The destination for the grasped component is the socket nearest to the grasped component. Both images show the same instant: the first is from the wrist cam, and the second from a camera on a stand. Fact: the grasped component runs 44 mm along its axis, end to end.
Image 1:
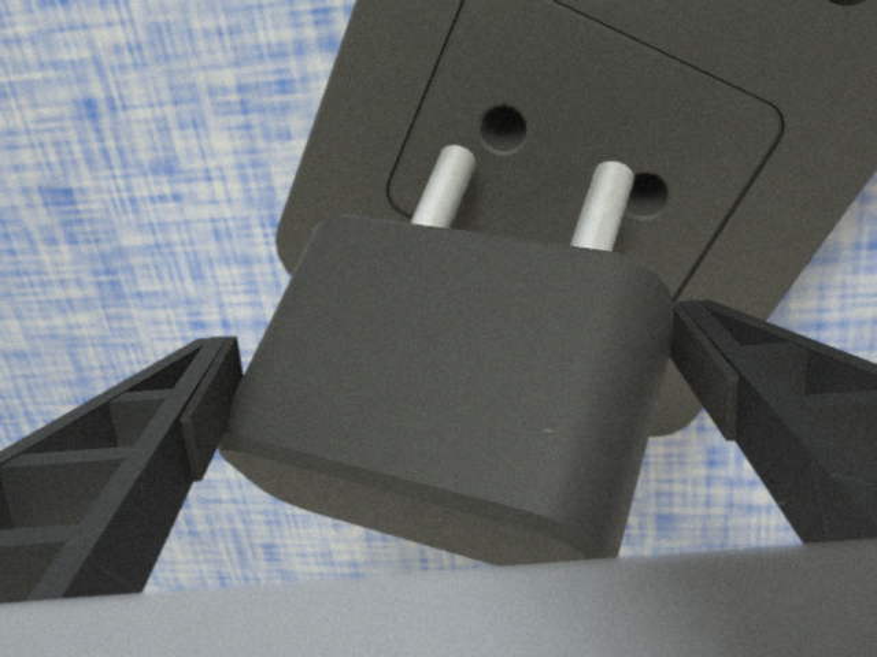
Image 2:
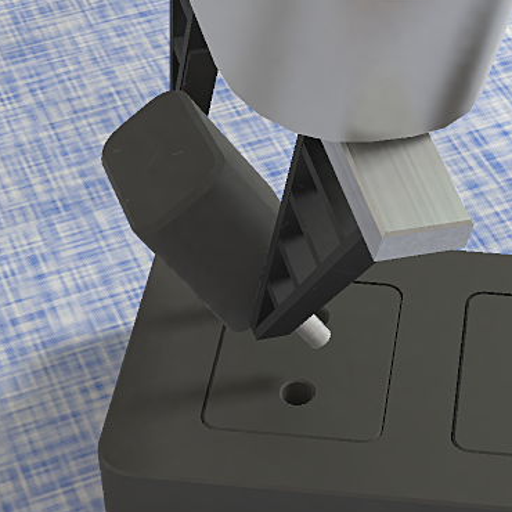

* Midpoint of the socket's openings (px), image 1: [574, 162]
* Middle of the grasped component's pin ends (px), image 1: [535, 162]
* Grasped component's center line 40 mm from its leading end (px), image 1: [417, 481]
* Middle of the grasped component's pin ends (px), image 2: [306, 315]
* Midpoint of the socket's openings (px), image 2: [305, 353]
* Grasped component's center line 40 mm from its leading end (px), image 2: [170, 170]
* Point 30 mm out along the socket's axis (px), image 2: [301, 230]
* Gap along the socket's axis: 5.1 mm
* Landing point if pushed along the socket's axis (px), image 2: [307, 335]
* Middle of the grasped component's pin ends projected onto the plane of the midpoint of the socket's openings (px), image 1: [538, 148]
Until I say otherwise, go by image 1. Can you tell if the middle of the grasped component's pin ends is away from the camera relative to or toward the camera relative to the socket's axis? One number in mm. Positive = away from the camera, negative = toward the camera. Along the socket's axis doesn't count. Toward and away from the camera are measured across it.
-1.0
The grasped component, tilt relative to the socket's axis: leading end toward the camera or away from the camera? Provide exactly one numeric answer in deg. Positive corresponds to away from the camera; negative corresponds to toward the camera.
-34
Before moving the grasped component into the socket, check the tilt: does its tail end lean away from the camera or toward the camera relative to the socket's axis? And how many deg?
Away, 34 deg
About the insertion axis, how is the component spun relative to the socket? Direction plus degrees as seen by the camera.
CCW 29°
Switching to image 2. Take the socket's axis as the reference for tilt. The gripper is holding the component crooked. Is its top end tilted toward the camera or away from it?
away
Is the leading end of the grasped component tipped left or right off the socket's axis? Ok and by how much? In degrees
Right, 34 deg
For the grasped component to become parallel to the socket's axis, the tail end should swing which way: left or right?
Right
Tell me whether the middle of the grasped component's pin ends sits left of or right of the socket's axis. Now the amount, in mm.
Right, 0.5 mm
